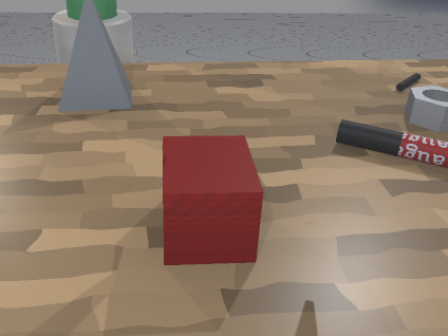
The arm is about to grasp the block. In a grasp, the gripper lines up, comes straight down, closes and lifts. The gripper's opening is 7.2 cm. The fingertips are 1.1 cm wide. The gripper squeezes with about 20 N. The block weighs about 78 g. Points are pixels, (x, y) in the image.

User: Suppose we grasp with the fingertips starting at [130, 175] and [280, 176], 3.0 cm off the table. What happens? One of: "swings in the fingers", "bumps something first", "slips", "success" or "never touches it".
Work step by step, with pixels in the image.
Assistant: Way in: clear.
The fingers overlap it by 0.9 cm from their tips.
Width at the pads: 4.2 cm
Once gripped, the pads press on it head-on.
Weight: about 78 g
Center of mass: [207, 196], 0.2 cm horizontally from the middle of where it's gripped
The pads can hold that.
Answer: success
